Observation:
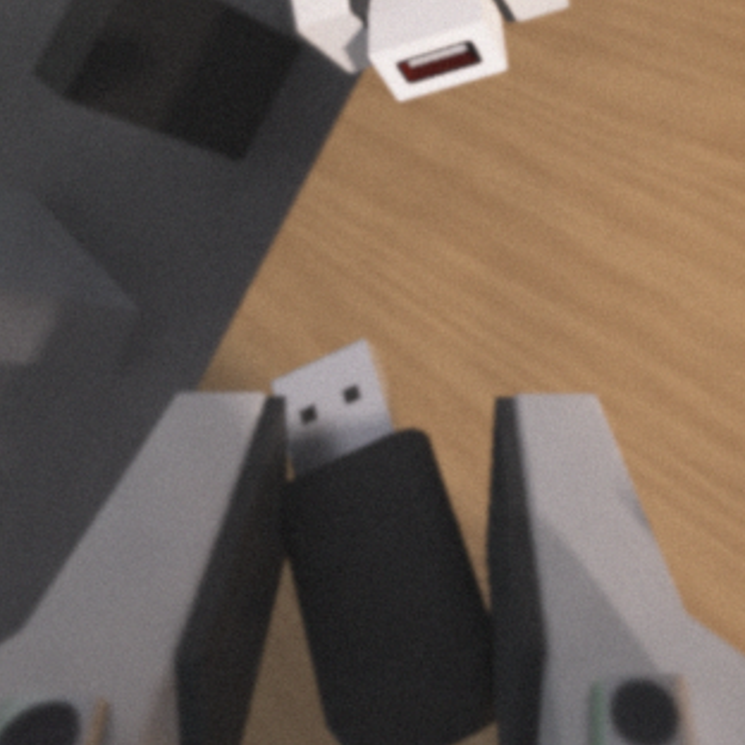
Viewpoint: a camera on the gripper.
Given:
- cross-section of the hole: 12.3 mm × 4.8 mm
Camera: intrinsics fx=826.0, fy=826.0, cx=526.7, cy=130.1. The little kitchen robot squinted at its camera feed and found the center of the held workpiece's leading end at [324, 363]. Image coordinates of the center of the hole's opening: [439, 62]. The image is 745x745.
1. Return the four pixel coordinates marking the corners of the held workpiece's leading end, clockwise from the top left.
[269, 380], [364, 337], [376, 347], [285, 389]
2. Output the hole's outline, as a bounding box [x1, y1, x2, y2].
[397, 41, 480, 82]
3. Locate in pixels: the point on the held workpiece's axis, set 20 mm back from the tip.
[372, 534]
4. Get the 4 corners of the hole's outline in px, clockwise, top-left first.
[397, 63], [469, 41], [480, 61], [409, 82]
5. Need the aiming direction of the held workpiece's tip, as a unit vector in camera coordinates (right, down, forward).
[-0.38, -0.77, 0.51]
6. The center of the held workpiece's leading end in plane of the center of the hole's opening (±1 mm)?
No
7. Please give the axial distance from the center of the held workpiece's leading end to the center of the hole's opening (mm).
50.6
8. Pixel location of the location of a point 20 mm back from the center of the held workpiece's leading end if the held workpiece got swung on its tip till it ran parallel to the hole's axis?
[315, 545]
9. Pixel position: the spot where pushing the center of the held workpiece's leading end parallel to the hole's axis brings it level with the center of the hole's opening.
[339, 59]
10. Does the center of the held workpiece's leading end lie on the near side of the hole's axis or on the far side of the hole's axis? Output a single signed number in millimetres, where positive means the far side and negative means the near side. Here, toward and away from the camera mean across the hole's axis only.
-0.5
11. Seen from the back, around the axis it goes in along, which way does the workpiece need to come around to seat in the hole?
Counterclockwise
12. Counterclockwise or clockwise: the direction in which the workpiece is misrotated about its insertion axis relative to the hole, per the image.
clockwise
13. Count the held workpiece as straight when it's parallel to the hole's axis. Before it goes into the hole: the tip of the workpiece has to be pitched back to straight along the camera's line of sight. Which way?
Away from the lens
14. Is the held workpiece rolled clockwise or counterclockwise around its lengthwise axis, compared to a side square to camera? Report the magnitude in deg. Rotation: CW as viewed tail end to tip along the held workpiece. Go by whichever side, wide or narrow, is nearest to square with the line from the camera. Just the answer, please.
16.1° counterclockwise
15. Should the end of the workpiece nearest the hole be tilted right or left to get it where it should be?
right
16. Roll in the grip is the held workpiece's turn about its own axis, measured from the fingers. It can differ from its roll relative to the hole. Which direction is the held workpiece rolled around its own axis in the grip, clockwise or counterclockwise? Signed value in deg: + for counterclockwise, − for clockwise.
16.9
